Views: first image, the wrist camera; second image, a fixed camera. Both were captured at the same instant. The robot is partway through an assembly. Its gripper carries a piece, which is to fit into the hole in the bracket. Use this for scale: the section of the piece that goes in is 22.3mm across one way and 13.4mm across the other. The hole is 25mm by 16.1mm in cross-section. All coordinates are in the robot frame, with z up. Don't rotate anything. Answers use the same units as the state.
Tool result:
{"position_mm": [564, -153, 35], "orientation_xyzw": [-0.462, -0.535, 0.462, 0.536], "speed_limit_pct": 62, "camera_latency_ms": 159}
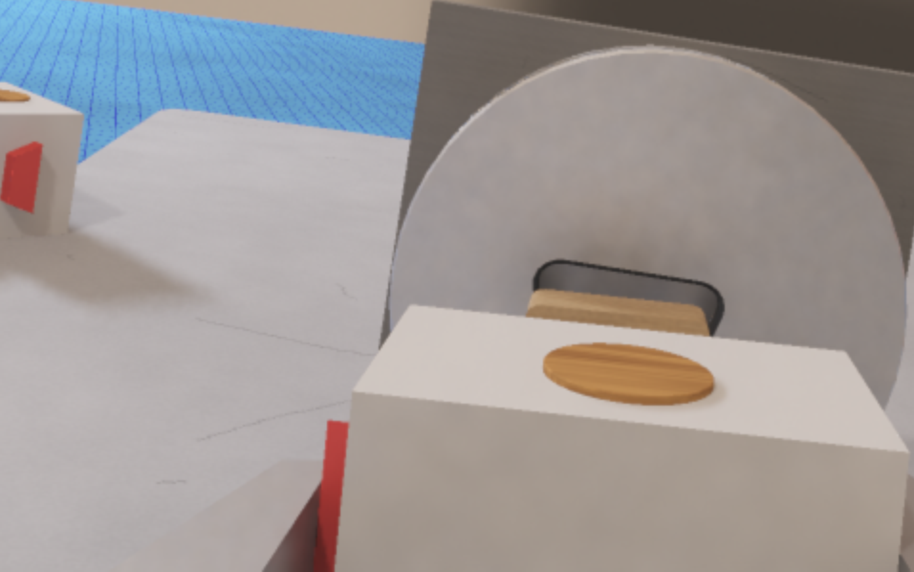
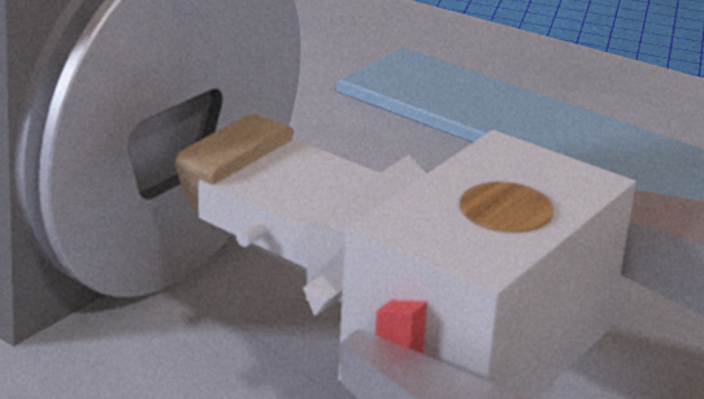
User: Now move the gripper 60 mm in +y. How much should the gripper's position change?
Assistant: [0, 60, 0]
